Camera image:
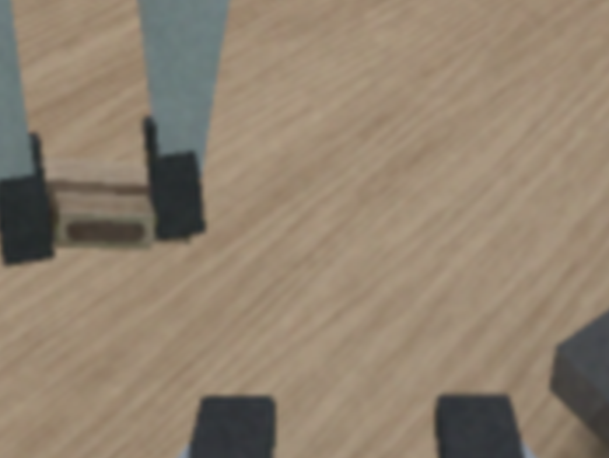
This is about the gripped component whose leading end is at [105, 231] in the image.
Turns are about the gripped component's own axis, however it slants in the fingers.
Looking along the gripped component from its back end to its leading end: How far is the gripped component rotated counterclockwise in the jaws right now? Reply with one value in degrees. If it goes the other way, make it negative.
12
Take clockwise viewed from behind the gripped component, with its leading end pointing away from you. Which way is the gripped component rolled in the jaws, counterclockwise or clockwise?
counterclockwise
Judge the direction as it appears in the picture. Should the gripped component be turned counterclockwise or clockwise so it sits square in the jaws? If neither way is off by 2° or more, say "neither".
counterclockwise
